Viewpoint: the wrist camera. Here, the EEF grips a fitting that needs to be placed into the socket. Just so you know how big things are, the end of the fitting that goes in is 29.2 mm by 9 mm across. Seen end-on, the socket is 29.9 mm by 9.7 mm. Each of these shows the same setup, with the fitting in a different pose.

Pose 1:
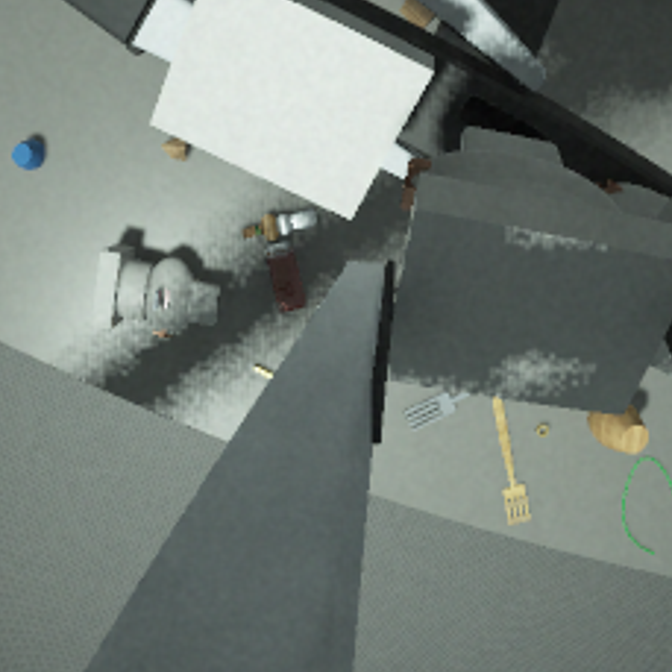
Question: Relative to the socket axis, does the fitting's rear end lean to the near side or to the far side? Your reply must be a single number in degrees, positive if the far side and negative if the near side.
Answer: 2
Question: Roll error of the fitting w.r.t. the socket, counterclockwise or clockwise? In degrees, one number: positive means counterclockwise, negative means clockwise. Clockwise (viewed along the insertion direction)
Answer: 18
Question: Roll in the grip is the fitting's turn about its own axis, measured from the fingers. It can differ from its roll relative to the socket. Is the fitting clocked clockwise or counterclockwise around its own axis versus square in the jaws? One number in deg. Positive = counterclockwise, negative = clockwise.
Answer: -8
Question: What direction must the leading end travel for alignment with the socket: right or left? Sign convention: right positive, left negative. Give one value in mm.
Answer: 0
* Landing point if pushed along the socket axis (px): (503, 128)
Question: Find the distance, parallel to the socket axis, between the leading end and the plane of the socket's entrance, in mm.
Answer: Hard to tell at this size: probably 0 to 21 mm. A closer look would help.

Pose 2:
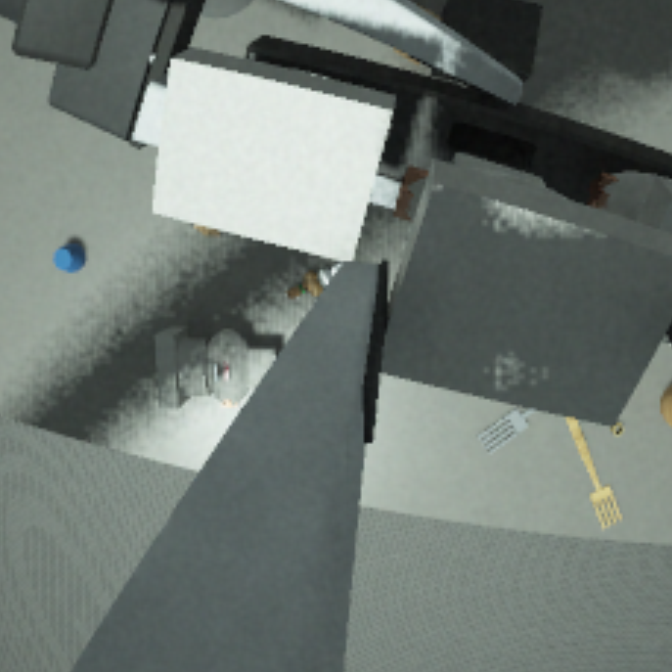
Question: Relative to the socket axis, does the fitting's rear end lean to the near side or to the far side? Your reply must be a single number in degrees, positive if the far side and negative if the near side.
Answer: -2
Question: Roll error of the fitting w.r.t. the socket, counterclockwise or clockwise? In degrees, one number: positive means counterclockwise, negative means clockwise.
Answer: -1
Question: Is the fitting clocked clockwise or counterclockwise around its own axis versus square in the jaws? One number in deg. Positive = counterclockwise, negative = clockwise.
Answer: -15
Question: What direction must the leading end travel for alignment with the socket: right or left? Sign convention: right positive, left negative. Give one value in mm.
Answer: 1
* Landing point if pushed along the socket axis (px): (489, 154)
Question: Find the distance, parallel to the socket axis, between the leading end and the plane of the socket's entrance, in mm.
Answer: Hard to tell at this size: probably 2 to 25 mm. A closer look would help.

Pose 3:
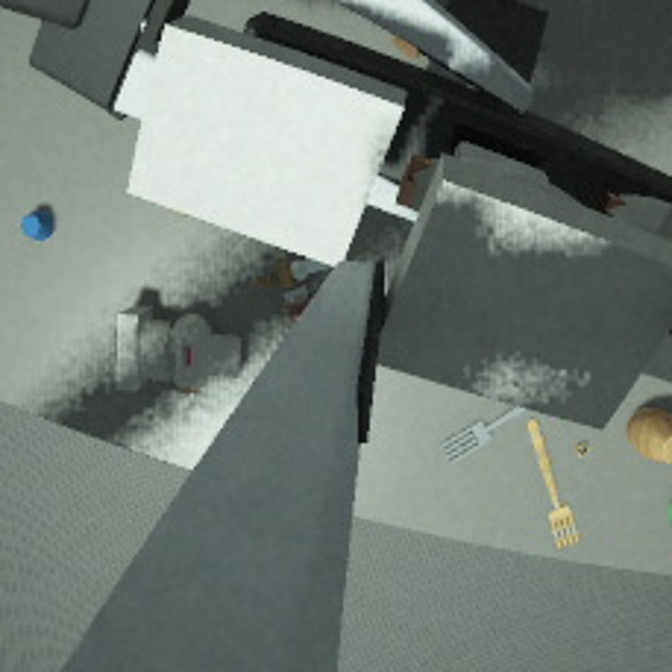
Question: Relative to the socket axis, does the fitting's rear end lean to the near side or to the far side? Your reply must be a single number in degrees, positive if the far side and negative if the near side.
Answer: 0
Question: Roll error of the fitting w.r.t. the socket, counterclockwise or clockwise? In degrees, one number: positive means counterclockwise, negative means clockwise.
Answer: 1
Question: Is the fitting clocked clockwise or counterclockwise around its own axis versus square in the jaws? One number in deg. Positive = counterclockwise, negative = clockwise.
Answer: -19
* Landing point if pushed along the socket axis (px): (496, 159)
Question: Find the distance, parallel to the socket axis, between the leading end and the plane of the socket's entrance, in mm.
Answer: Hard to tell at this size: probably 0 to 12 mm. A closer look would help.

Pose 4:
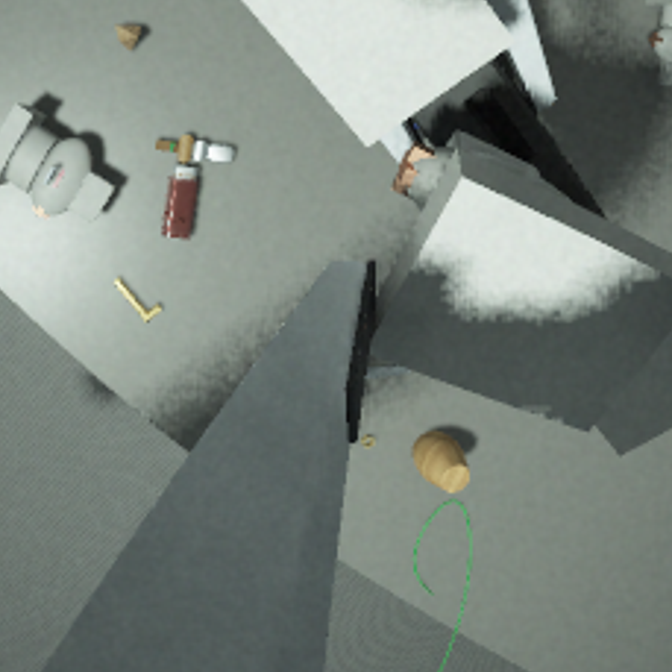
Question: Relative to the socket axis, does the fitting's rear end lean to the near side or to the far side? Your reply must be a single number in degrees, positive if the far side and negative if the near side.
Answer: 2
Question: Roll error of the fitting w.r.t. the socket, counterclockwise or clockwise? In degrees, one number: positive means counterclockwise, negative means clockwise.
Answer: 27
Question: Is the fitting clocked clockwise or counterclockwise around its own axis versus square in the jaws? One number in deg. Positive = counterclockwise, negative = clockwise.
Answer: -24
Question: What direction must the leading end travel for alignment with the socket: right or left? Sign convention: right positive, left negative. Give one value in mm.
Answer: 6
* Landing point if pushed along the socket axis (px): (485, 140)
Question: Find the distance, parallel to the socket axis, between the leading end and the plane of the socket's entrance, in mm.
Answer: Hard to tell at this size: probably 0 to 23 mm. A closer look would help.

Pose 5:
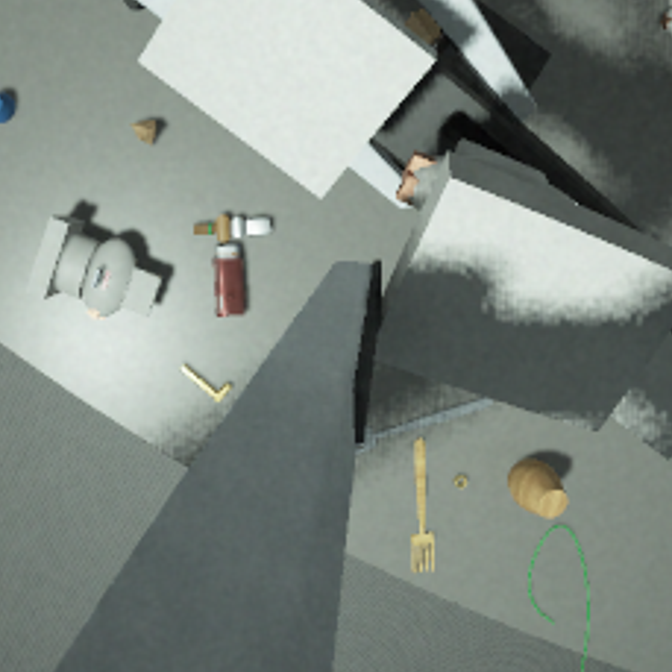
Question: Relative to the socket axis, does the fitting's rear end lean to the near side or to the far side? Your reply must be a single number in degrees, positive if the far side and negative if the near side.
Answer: 3
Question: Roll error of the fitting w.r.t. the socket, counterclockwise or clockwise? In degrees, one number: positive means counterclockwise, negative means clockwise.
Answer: 17
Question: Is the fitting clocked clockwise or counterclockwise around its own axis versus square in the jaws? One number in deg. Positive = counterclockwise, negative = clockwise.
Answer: -21
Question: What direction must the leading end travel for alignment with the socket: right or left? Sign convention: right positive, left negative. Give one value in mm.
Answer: -3
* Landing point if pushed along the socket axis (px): (495, 156)
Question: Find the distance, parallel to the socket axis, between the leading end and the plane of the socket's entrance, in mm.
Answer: Hard to tell at this size: probably 0 to 16 mm. A closer look would help.

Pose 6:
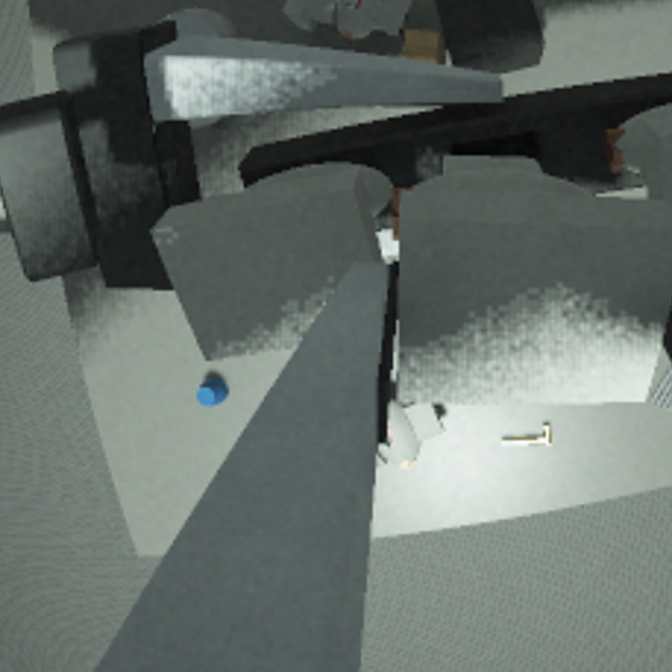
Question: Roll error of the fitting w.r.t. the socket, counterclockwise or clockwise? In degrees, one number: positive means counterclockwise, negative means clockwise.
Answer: -13
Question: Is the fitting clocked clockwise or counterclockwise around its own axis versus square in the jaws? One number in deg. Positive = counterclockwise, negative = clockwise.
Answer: 0
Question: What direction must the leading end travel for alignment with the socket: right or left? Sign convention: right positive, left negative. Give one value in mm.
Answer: 4
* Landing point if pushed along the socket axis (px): (485, 152)
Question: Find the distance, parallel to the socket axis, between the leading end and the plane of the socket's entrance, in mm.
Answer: Hard to tell at this size: probably 0 to 20 mm. A closer look would help.

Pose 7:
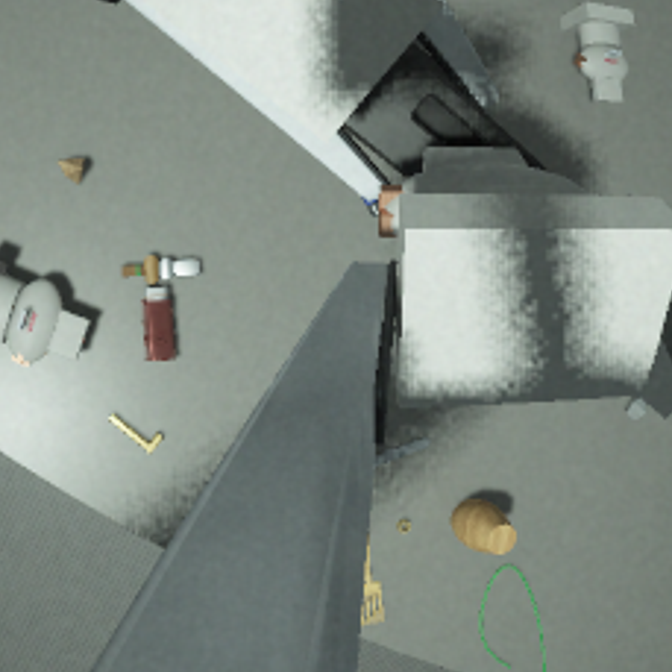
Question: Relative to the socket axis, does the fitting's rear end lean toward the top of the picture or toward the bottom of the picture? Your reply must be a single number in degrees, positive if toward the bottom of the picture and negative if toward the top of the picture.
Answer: 11
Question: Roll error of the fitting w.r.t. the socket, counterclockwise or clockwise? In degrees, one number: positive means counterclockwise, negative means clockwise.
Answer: 39
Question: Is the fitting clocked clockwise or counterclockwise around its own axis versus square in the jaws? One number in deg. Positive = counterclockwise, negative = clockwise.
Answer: -1
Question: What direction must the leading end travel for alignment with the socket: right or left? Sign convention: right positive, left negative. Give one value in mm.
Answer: -2
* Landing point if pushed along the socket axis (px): (459, 149)
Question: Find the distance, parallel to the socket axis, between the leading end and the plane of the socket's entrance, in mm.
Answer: Hard to tell from nearly end-on: probably 0 to 23 mm. A side view would help.
